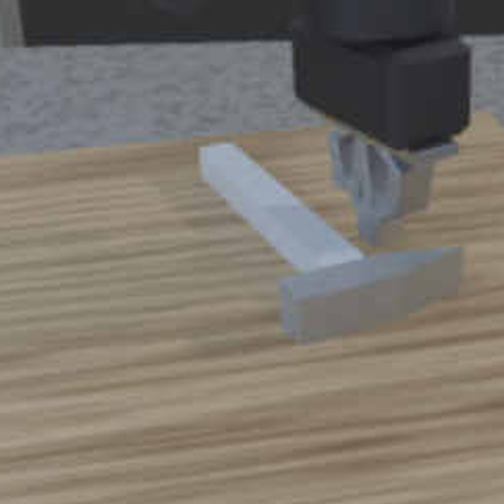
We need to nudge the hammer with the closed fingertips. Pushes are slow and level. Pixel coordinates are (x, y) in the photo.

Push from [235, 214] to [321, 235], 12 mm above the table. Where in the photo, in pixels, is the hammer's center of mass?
[350, 282]

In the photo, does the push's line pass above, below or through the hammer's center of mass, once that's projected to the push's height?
Above it

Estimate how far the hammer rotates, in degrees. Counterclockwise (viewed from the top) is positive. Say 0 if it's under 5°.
-24
